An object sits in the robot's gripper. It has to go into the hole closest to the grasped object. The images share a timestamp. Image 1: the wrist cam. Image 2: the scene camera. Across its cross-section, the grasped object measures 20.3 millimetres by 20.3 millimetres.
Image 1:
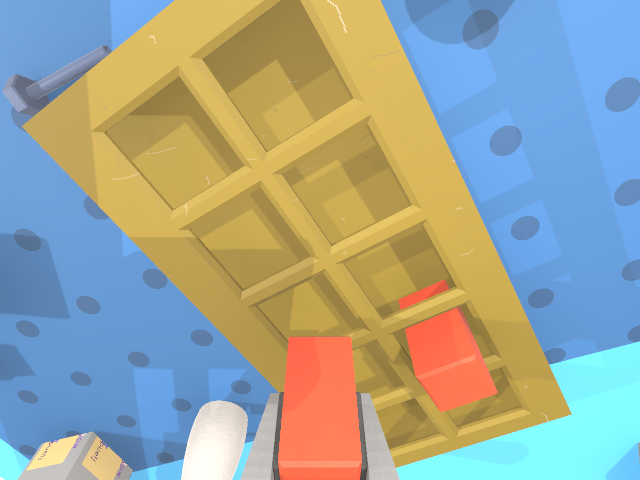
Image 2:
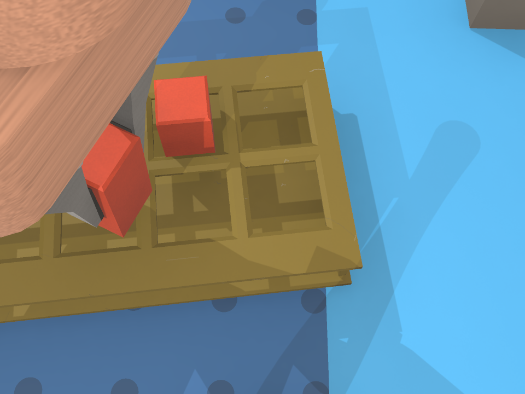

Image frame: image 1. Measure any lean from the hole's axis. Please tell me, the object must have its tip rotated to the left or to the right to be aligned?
To the right.
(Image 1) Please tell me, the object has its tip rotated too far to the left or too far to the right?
Too far to the left.
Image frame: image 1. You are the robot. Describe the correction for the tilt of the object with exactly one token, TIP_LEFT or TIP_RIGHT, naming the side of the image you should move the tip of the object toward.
TIP_RIGHT
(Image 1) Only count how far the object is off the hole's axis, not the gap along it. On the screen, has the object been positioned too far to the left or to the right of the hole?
It has been positioned too far to the right.
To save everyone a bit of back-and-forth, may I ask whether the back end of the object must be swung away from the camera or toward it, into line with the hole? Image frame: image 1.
Toward
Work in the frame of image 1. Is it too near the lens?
No
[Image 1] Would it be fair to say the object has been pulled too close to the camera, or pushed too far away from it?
pushed
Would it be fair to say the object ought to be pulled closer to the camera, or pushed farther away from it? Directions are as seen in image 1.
pulled
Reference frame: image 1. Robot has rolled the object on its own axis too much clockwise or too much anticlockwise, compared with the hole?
clockwise
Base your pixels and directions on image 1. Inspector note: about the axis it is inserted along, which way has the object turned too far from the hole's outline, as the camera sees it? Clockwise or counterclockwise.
clockwise
